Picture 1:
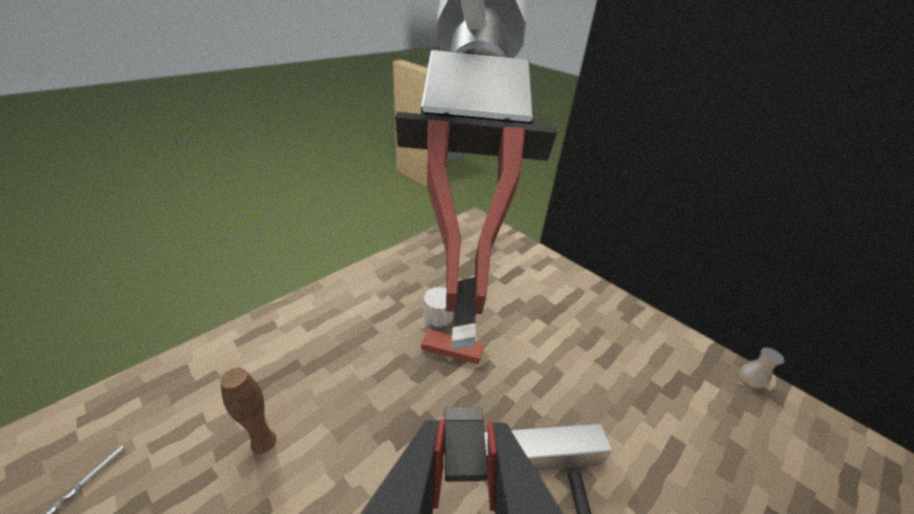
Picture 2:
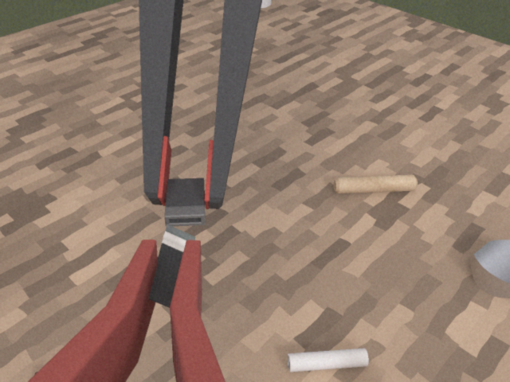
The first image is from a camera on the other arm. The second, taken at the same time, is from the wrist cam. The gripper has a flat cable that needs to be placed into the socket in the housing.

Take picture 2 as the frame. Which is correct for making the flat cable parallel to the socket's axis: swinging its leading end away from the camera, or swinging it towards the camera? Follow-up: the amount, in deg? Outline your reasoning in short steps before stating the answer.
Leading end at x=181, y=231
30 mm back along its center line: x=167, y=294
If it were straight, that would be at x=178, y=304
The difference has a component of 8.4 px towards the camera
At about 2.63 px/mm, that's 8.4 / 2.63 = 3.2 mm
Its back end leans asin(3.2 / 30) = 6° that way, so its leading end points away from the camera
=> 6 deg towards
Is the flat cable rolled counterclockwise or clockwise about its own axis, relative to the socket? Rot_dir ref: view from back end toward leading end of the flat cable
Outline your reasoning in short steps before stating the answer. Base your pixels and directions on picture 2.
Across its leading end, its midline runs from x=166, y=224 to x=195, y=237
Matched to the socket, that would run from x=165, y=231 to x=196, y=231
So it's rolled about 29° clockwise
=> clockwise
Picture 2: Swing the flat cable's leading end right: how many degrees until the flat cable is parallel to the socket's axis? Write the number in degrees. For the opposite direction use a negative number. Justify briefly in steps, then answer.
Leading end at x=181, y=231
30 mm back along its center line: x=167, y=294
If it were straight, that would be at x=178, y=304
The difference has a component of 11.2 px left
At about 3.85 px/mm, that's 11.2 / 3.85 = 2.9 mm
Its back end leans asin(2.9 / 30) = 6° that way, so its leading end points right
=> -6
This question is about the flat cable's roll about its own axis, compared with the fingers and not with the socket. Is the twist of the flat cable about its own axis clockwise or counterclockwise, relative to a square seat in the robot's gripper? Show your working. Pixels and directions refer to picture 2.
Across its leading end, its midline runs from x=166, y=224 to x=195, y=237
Square in the fingers, that would run from x=165, y=231 to x=196, y=231
So it's rolled about 29° clockwise
=> clockwise
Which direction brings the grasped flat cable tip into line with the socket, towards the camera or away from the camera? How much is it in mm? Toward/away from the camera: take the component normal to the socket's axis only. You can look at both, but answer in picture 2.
11.5 mm away
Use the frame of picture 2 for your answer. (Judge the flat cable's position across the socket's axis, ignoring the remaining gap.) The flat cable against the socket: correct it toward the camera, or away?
away
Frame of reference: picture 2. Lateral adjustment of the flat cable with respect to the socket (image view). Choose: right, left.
Right
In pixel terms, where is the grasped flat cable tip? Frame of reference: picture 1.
x=463, y=348
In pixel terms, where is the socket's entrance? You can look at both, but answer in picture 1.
x=462, y=409
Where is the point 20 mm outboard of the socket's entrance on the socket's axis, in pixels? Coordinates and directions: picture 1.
x=460, y=362
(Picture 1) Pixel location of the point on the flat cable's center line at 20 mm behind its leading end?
x=465, y=305
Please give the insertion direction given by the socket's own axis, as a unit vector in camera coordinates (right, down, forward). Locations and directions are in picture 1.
[0.04, 0.68, -0.73]
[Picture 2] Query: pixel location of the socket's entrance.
x=185, y=221
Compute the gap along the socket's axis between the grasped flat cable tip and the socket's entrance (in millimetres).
19.4
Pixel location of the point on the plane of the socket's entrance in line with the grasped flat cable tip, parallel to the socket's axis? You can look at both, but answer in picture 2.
x=182, y=194
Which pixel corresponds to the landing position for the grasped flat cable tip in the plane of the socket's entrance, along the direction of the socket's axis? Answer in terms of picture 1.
x=466, y=394
